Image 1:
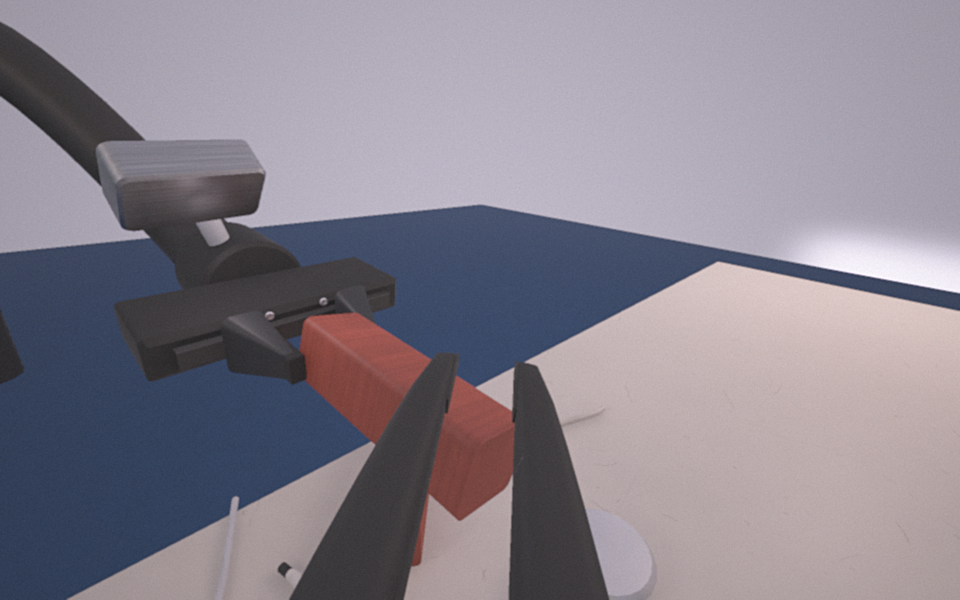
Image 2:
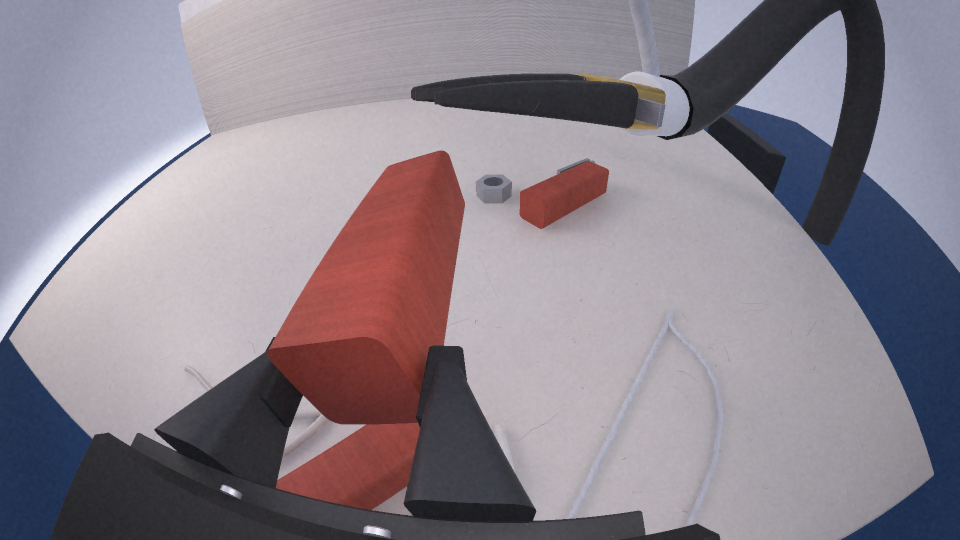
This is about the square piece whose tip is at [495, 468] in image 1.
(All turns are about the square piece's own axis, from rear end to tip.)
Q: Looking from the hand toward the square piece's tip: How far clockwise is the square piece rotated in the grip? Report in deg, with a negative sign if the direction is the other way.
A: -13
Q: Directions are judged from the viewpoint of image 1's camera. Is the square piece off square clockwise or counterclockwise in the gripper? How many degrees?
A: Clockwise, 13°
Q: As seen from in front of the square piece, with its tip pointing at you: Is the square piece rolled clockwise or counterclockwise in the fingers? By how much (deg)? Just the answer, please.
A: Clockwise, 13°
